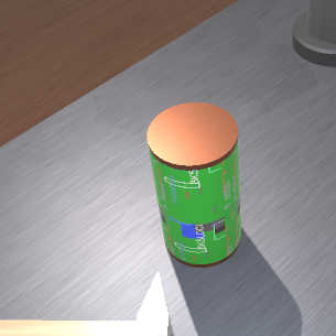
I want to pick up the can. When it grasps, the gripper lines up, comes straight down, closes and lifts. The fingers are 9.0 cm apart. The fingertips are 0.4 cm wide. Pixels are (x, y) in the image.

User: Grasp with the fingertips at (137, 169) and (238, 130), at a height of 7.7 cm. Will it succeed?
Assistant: No.
